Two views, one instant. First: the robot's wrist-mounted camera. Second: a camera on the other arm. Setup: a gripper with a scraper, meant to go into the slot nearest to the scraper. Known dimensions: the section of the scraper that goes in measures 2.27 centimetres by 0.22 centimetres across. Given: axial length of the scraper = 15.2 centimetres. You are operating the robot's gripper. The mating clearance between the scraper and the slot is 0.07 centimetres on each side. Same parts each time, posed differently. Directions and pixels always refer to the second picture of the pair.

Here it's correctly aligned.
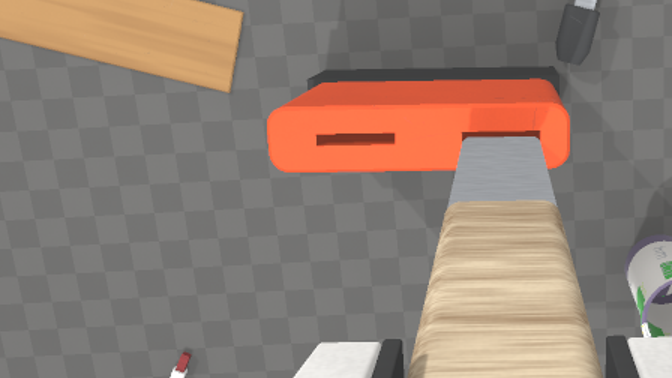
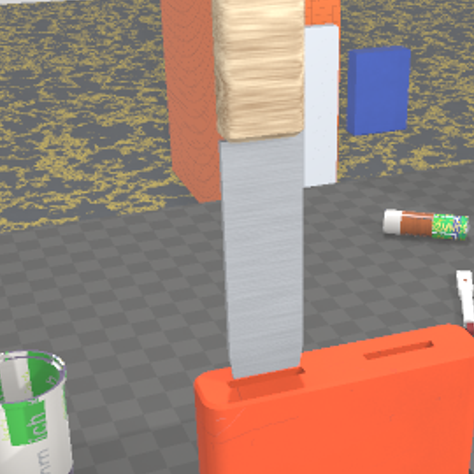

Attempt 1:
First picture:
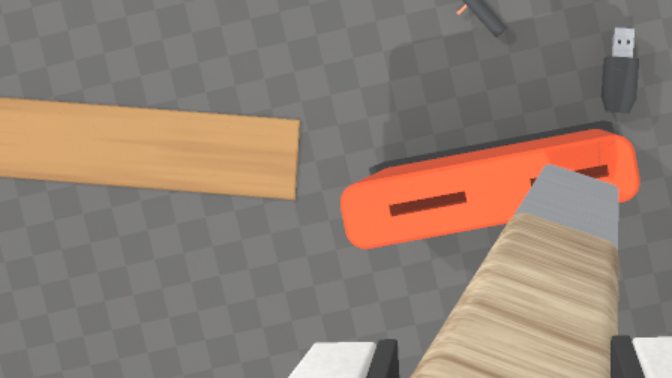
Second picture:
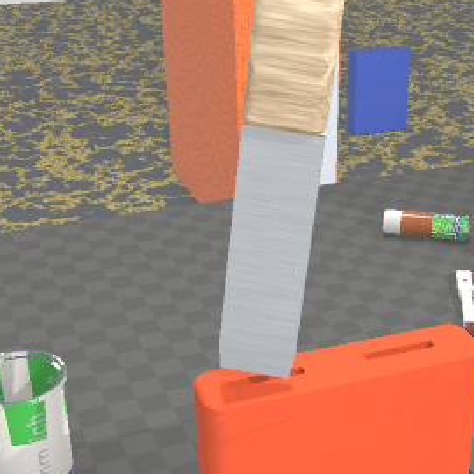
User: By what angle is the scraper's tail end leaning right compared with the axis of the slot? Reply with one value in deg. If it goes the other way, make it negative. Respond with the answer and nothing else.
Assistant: 8

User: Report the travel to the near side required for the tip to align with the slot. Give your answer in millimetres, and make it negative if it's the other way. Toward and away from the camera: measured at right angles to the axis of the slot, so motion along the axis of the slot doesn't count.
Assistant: -1.2
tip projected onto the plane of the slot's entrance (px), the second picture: x=254, y=380
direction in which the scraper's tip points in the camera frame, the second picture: [-0.15, 0.91, 0.38]
